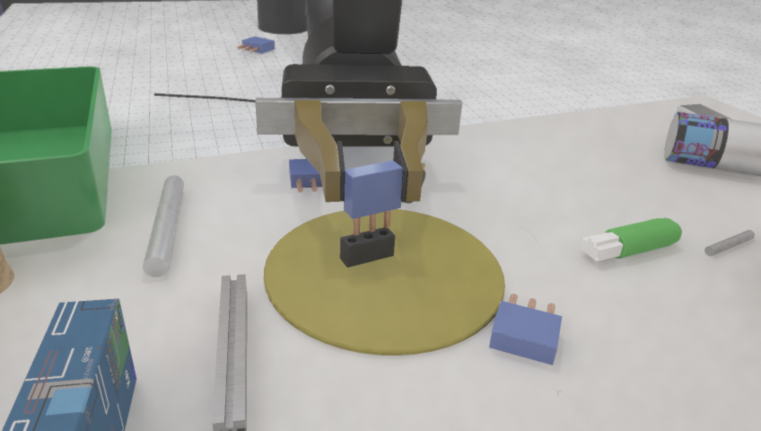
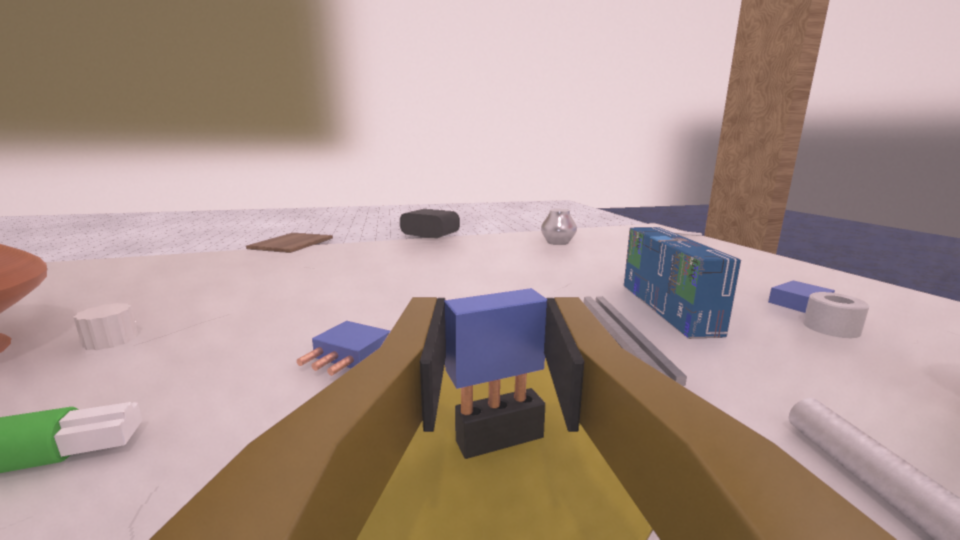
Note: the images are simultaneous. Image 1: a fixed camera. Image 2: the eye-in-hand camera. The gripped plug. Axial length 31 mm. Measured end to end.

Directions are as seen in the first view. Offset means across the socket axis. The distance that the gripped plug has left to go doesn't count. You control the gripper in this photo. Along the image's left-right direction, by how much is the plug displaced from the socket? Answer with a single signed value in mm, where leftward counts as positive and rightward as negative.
-2 mm
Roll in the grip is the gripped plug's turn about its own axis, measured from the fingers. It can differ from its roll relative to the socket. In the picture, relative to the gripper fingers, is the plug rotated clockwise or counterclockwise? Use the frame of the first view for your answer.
It's rotated counterclockwise.
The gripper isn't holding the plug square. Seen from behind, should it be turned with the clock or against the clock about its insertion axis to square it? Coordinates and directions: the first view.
It should be turned with the clock.
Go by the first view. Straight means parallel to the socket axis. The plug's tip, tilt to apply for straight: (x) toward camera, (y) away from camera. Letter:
y
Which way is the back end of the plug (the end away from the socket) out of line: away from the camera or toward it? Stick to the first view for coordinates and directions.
Away from the camera
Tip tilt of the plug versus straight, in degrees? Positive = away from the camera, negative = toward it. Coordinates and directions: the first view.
-2°
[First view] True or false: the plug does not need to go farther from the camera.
True
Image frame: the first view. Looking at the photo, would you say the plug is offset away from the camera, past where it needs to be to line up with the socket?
Yes
